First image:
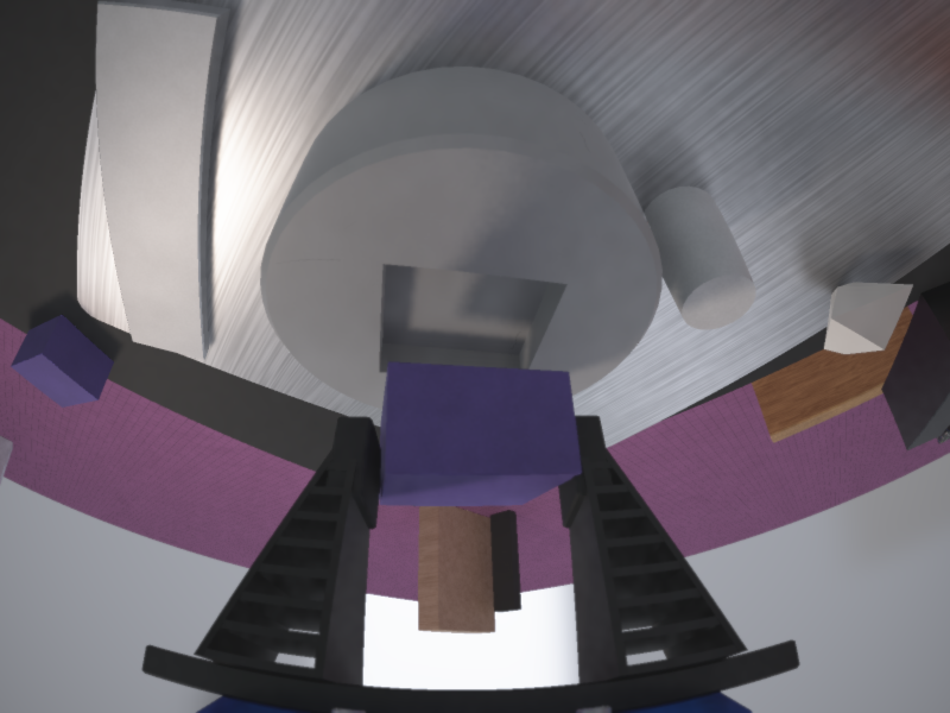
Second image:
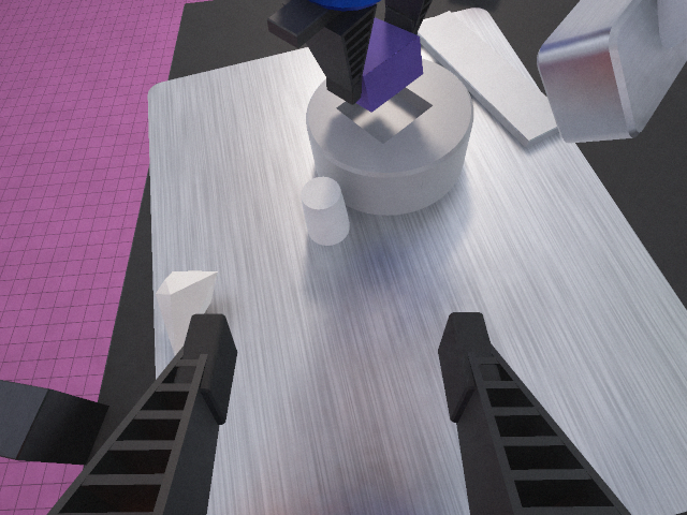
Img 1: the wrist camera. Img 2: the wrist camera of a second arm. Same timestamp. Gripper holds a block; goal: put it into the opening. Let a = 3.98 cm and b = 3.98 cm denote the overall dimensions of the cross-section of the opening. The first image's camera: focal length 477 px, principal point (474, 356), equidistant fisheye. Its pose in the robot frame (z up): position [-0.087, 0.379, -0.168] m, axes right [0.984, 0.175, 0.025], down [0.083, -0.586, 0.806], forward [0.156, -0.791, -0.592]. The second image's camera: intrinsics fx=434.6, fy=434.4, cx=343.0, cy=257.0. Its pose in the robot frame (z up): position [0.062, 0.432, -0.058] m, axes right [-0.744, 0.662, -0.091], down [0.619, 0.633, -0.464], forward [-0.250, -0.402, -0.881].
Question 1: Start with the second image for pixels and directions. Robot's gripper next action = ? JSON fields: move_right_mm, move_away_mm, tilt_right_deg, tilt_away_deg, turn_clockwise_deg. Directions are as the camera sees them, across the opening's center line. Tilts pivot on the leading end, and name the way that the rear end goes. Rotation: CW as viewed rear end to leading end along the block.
{"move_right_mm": 4.6, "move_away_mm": -3.5, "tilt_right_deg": 9, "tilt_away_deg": -5, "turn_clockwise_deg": -2}

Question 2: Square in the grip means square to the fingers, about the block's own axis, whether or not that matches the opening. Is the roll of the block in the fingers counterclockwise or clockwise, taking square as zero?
clockwise
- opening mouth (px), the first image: (463, 332)
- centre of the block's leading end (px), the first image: (463, 400)
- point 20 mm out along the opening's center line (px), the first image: (464, 404)
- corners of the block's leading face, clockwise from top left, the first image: (388, 360), (568, 370), (516, 427), (380, 422)
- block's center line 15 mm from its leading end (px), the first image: (466, 463)
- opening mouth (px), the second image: (383, 106)
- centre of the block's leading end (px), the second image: (375, 81)
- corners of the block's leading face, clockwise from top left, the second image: (329, 87), (378, 52), (423, 74), (371, 113)
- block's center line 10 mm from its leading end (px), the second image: (371, 64)
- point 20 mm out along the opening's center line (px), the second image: (383, 78)
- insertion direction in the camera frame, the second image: [0.09, 0.46, 0.88]
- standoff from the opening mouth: 15.5 mm
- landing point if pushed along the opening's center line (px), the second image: (375, 102)
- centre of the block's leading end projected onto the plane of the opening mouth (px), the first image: (463, 347)
